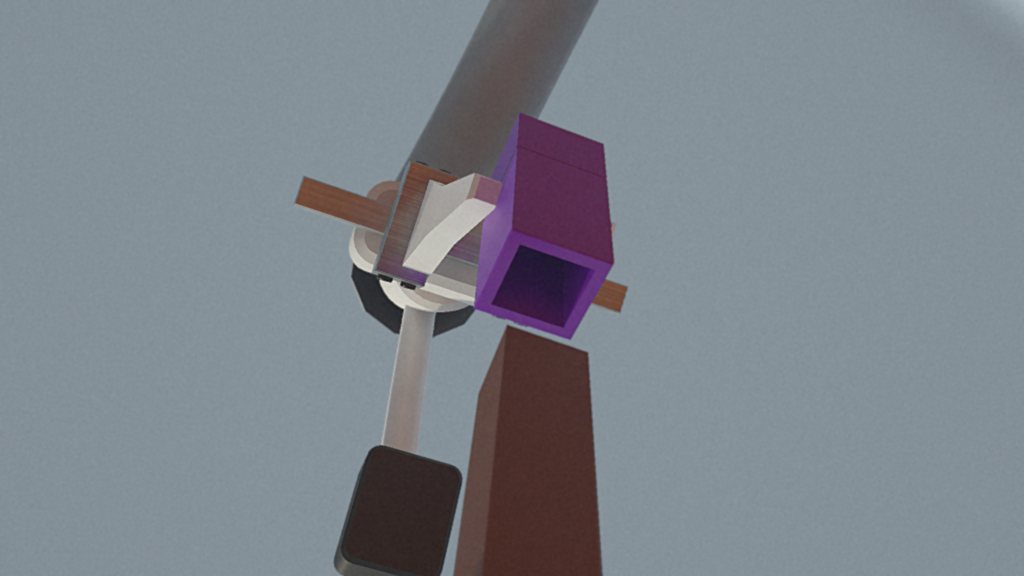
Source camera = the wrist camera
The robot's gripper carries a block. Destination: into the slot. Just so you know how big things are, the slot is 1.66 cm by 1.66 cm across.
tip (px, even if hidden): (532, 371)
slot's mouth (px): (542, 287)
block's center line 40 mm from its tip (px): (526, 516)
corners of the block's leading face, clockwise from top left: (508, 326), (584, 352), (555, 415), (481, 390)
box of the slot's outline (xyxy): [490, 244, 595, 328]
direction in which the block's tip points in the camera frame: [0.04, -0.44, 0.90]
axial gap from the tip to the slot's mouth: 27.1 mm
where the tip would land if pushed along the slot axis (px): (535, 283)
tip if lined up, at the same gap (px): (540, 376)
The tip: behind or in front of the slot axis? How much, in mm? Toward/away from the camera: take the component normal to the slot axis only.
in front, 1.1 mm
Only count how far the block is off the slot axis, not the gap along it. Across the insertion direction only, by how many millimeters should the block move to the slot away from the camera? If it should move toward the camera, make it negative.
+1.1 mm
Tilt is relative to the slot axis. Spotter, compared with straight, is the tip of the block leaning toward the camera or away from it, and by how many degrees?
Away from the camera, 11.1°
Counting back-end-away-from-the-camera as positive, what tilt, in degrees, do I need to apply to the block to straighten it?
11.1 degrees
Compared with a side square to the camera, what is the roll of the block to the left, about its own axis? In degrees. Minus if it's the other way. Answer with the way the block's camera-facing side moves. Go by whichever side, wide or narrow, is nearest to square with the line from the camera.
-18.5
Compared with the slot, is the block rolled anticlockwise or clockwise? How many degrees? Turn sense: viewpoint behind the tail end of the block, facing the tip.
anticlockwise, 1.7°
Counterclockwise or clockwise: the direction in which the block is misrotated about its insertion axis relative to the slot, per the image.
counterclockwise
